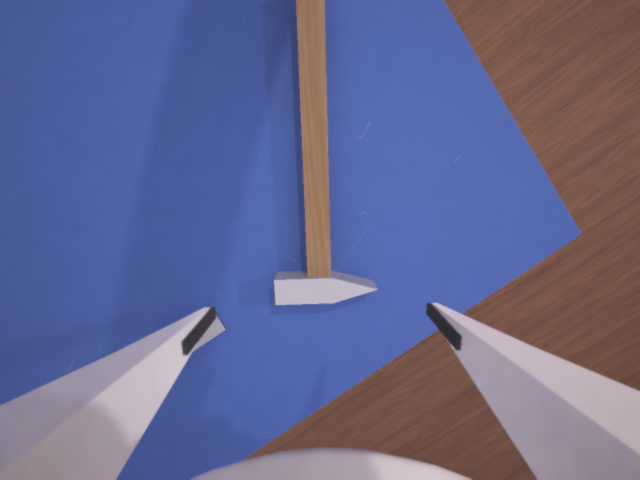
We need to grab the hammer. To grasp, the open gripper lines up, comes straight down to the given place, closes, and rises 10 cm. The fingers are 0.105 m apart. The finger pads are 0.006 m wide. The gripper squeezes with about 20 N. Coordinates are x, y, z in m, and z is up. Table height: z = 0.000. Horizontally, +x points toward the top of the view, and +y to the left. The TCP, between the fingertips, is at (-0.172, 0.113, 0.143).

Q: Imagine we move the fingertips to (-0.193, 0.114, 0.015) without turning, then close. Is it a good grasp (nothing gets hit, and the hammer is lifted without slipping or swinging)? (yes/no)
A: yes
